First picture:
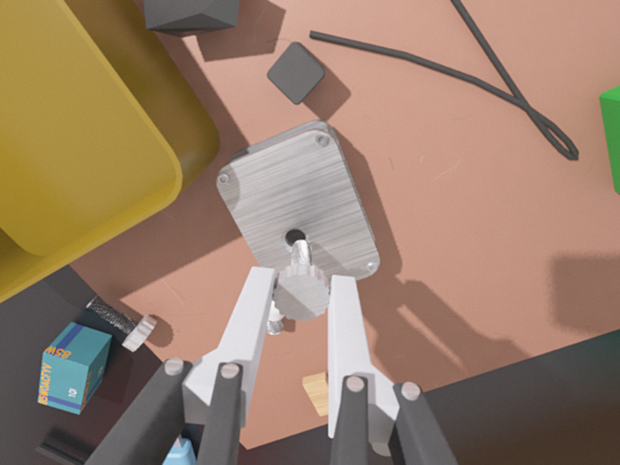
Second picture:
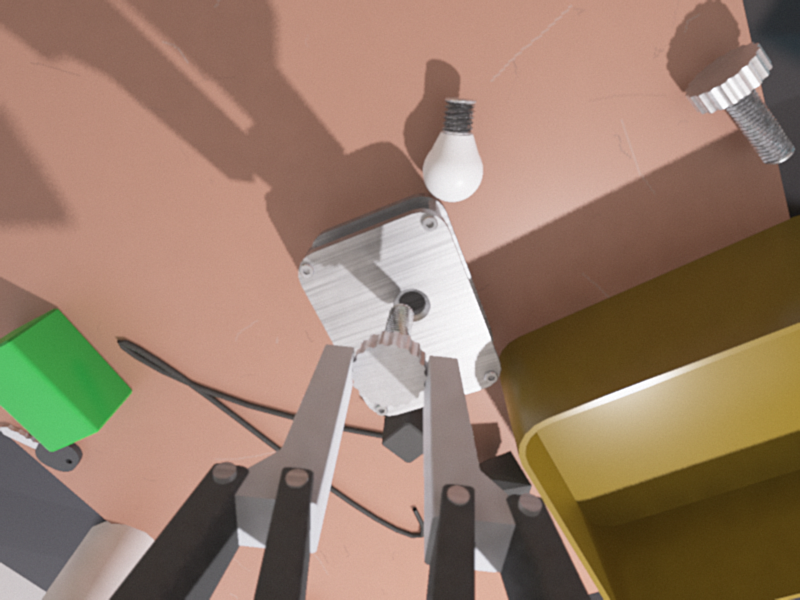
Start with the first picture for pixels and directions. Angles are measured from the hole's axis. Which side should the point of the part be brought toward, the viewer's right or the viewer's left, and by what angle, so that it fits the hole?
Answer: The viewer's right, 3°
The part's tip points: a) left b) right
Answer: a
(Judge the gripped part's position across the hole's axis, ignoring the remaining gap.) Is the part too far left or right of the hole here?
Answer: right
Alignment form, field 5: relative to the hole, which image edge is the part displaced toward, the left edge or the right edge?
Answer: Right edge
